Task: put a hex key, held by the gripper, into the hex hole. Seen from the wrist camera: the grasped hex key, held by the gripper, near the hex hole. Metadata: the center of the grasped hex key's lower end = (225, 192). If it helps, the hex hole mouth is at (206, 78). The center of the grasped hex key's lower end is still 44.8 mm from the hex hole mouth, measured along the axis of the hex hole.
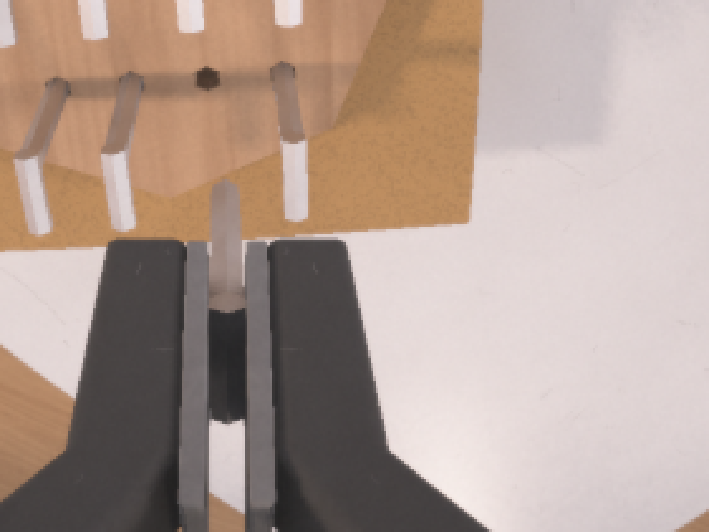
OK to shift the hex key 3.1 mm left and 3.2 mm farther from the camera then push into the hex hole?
No. Swing the hex key's back end 9 degrees farther from the camera, pivoting on its tip. Roll it 4 degrees counterclockwise, as seen from its back end. Then make that move, and push it straight in.
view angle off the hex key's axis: 23 degrees
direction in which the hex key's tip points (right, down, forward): [-0.01, -0.32, 0.95]
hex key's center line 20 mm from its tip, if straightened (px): (225, 281)
